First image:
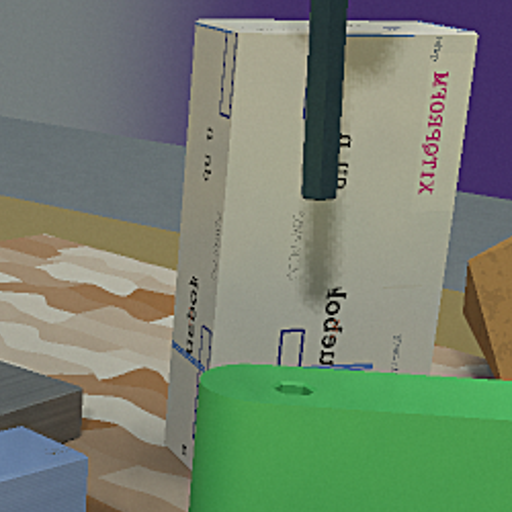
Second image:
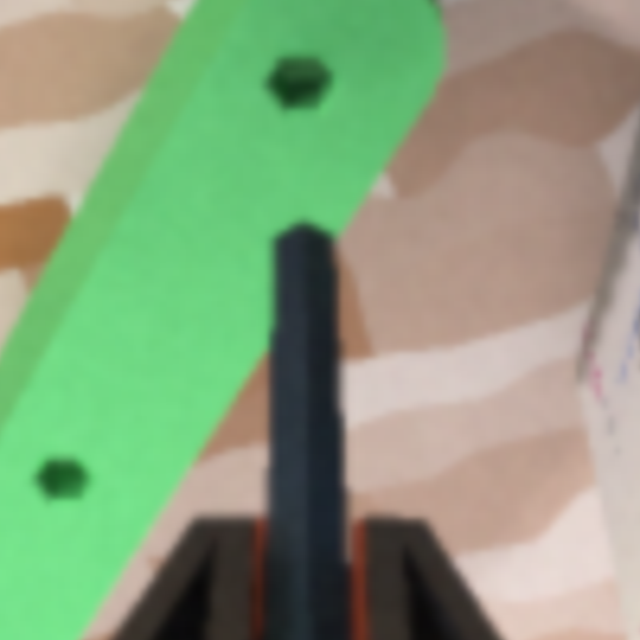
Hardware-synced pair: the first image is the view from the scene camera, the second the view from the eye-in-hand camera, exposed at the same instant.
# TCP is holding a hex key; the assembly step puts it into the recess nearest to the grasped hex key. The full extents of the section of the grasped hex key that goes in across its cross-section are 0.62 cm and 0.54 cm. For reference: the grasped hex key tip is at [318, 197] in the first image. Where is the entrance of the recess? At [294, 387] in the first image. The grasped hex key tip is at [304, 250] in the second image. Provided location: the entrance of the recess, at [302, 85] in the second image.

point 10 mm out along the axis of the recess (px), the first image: [300, 329]
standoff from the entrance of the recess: 31.4 mm
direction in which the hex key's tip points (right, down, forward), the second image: [-0.01, -0.58, 0.81]
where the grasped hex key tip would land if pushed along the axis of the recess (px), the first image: [298, 386]
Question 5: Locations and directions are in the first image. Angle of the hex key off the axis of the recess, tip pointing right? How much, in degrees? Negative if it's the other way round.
3
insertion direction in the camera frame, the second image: [0.01, -0.63, 0.78]
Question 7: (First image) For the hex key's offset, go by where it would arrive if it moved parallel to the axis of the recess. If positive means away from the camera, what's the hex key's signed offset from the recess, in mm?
+1.0 mm
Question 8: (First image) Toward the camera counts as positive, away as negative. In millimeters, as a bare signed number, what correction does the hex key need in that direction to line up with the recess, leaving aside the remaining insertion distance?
1.0
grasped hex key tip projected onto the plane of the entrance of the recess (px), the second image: [307, 95]
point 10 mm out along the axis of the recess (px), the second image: [301, 128]
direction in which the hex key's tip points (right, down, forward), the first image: [0.03, 0.93, 0.37]
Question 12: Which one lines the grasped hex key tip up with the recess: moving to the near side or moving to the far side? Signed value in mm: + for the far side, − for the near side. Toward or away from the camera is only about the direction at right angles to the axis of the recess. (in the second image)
-1.1
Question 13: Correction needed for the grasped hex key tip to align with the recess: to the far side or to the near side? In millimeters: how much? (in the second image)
near side, 1.1 mm
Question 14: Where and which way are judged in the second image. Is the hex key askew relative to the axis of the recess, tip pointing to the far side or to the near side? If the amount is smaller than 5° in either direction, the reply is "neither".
neither
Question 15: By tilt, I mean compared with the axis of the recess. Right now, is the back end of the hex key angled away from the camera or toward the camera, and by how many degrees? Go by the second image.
Toward the camera, 3 degrees
